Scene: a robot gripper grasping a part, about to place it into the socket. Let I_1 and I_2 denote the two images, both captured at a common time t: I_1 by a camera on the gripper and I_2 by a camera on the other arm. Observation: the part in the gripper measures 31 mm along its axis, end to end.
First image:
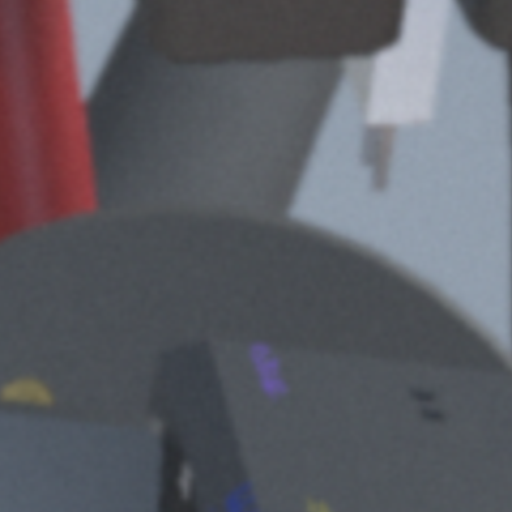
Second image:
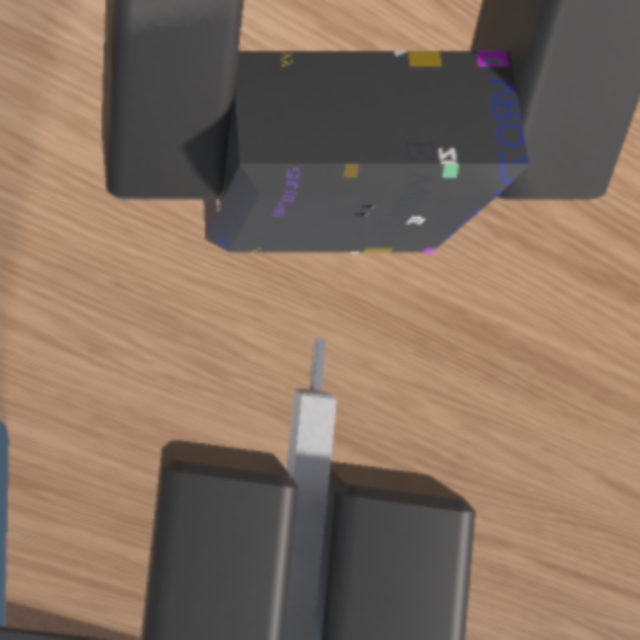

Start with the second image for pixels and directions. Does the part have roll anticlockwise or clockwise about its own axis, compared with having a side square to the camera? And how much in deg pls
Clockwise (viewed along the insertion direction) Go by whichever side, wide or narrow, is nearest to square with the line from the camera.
Hard to tell from this view: probably between 31.0 degrees clockwise and 2.0 degrees clockwise. I'd look again from closer, or from another side.
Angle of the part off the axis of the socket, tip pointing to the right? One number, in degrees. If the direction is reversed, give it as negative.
+11.0
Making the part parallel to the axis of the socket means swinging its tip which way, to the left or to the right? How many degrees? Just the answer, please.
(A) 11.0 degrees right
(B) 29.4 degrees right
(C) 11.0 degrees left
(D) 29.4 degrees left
C
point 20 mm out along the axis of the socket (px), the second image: [383, 389]
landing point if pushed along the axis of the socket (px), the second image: [308, 211]
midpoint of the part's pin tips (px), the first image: [372, 174]
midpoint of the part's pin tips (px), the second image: [320, 338]
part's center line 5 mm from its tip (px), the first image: [383, 106]
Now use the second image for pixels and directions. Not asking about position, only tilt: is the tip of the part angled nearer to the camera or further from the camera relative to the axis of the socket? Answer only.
nearer
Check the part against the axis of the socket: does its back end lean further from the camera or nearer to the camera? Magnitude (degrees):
further, 13.2 degrees
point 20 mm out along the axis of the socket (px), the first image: [496, 99]
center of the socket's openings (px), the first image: [426, 404]
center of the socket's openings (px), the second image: [363, 211]
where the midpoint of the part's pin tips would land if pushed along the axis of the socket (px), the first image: [326, 393]
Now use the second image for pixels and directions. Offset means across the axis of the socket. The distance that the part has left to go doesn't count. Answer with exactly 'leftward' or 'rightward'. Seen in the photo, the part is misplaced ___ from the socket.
leftward
